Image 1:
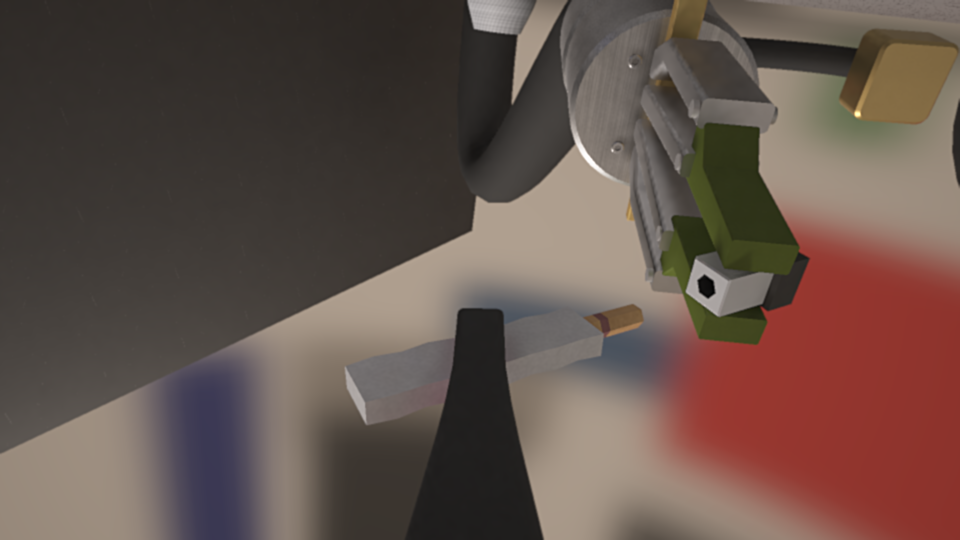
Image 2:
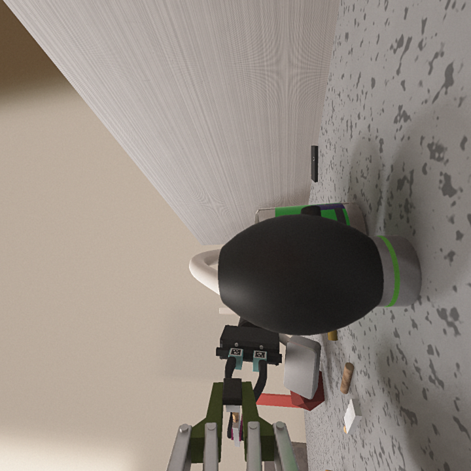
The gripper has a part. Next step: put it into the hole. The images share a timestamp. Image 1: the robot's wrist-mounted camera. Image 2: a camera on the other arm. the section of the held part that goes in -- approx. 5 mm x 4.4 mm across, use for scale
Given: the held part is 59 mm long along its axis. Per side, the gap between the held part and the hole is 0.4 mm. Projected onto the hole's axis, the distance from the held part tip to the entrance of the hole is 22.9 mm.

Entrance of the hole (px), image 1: (706, 286)
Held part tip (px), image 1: (636, 315)
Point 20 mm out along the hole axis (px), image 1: (636, 305)
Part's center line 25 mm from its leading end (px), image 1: (533, 344)
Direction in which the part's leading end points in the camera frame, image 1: [0.89, -0.19, 0.42]
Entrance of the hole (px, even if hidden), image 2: (233, 404)
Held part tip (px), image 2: (235, 412)
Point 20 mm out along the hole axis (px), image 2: (234, 415)
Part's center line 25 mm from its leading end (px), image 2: (236, 424)
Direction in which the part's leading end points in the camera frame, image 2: [-0.04, -0.83, -0.55]
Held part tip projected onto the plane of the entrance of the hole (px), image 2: (234, 399)
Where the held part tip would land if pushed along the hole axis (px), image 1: (717, 292)

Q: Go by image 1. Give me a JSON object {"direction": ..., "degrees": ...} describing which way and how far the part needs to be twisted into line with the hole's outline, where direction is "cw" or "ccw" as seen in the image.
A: {"direction": "cw", "degrees": 6}

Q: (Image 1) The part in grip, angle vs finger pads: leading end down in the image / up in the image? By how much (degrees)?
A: 0°

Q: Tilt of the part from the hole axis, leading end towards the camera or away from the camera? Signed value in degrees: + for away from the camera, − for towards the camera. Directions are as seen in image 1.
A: 1

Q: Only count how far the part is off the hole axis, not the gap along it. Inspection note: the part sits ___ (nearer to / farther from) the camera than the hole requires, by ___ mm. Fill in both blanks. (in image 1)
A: Nearer to, 2.5 mm

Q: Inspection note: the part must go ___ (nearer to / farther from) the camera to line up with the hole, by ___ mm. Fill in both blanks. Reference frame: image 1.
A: Farther from, 2.5 mm

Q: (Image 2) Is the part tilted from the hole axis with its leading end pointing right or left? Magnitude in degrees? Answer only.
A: 1° left

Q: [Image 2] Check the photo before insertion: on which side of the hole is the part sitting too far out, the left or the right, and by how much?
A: The right, 0.8 mm

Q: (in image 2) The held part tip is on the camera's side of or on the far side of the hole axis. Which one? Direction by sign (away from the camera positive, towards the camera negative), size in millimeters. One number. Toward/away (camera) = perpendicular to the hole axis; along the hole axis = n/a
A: 3.1

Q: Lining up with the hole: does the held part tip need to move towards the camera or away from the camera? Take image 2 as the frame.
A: Towards
